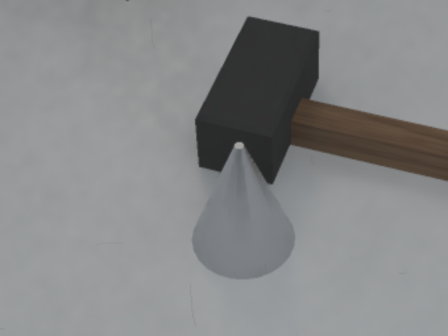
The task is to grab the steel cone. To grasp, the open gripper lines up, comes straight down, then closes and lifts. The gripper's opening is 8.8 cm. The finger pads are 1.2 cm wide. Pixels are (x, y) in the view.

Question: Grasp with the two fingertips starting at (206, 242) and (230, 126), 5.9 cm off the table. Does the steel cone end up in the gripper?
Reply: No
